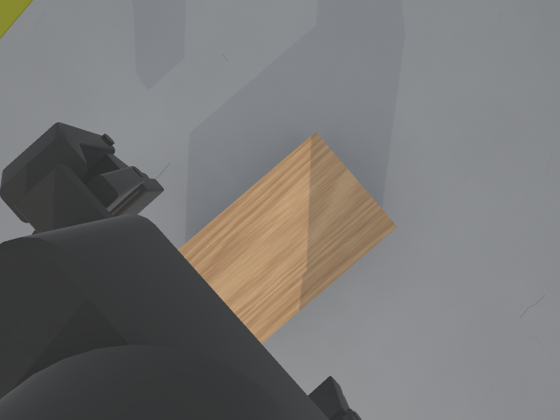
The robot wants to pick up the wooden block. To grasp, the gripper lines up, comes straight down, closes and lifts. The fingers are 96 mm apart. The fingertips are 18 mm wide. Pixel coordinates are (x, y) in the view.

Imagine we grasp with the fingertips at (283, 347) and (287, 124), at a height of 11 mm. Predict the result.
It's held firmly, and lifts cleanly.
